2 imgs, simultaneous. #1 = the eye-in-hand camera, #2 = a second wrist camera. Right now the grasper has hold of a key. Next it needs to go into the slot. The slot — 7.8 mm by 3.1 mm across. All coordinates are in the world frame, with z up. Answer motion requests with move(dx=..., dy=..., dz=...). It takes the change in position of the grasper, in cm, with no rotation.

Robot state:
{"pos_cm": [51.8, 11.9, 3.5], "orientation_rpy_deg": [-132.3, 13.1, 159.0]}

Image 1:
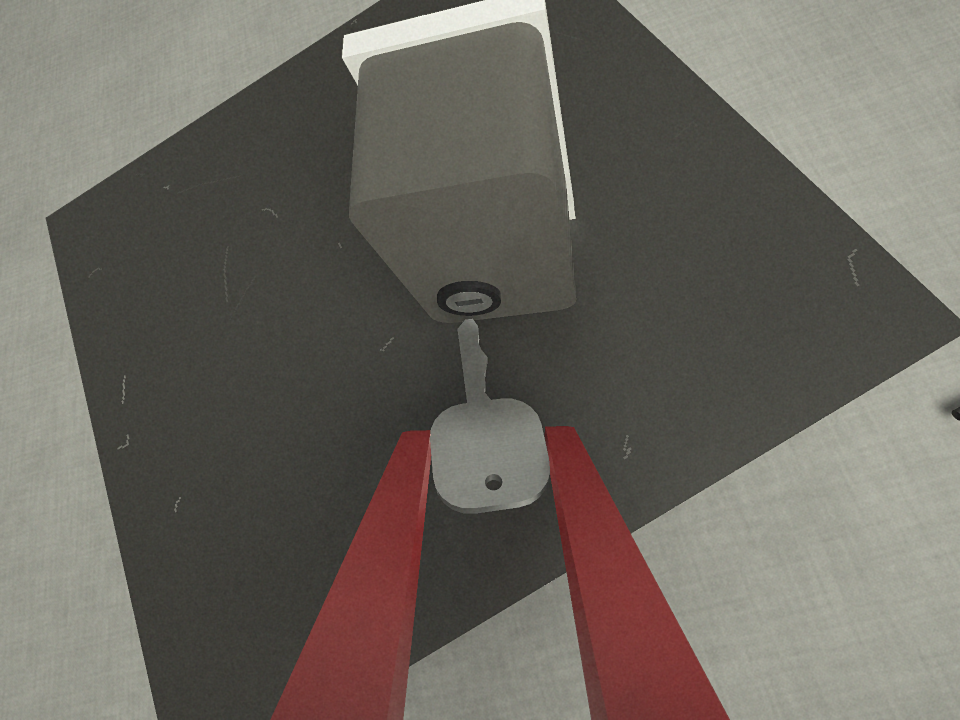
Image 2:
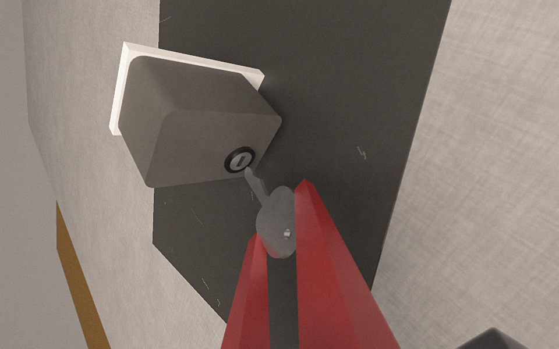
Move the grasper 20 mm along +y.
move(dx=0.0, dy=2.0, dz=0.0)
